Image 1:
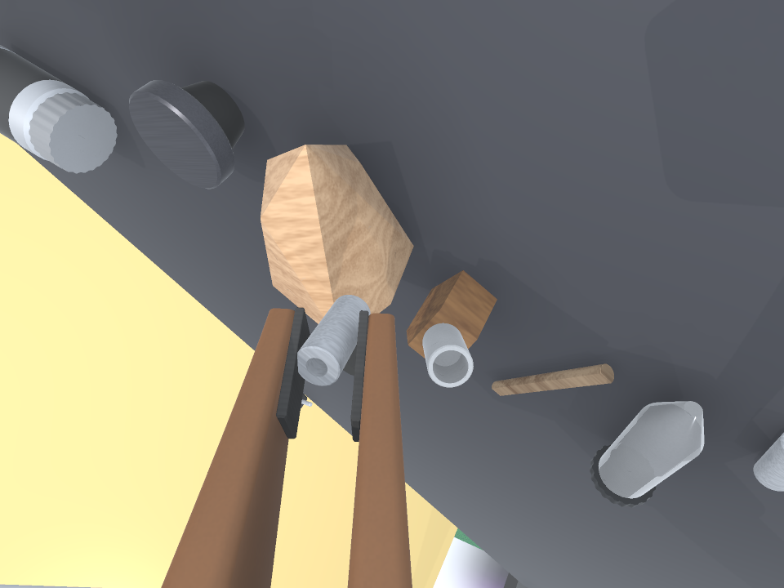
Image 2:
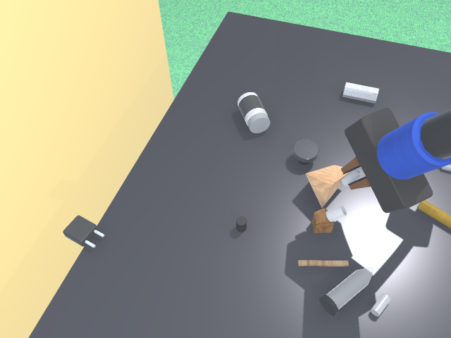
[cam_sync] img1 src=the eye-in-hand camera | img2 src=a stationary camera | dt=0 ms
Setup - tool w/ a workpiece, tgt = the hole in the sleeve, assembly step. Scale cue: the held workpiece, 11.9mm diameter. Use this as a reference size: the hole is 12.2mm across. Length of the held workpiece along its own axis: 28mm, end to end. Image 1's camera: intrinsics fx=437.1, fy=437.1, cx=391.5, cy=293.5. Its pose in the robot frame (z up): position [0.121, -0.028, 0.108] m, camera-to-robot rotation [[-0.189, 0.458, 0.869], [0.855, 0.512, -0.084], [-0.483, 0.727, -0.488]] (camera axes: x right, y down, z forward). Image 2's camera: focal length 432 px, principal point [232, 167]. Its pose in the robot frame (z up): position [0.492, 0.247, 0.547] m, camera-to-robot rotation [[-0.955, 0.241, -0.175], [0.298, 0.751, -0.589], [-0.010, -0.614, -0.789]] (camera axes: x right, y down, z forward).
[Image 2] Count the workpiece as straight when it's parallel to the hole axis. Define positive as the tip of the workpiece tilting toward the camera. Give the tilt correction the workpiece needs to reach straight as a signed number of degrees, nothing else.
14

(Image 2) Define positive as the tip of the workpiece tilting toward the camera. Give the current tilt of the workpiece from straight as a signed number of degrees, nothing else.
-14

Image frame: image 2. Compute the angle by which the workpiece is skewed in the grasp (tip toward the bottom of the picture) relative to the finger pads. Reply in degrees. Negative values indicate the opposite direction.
13

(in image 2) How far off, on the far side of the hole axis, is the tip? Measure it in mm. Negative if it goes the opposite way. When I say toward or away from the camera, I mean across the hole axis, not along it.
19.9

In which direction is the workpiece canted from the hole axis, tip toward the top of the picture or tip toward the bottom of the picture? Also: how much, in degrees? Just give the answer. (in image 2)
12° down

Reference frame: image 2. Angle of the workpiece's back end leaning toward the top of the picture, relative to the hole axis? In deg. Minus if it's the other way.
12
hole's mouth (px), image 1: [450, 366]
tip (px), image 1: [351, 312]
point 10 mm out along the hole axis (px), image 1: [454, 380]
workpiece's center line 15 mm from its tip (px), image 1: [334, 338]
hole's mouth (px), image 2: [343, 210]
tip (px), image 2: [344, 182]
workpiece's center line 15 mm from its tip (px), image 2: [352, 176]
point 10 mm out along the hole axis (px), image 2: [350, 207]
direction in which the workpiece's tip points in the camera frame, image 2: [-0.51, 0.57, 0.65]
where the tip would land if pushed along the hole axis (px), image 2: [337, 185]
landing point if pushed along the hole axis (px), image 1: [354, 302]
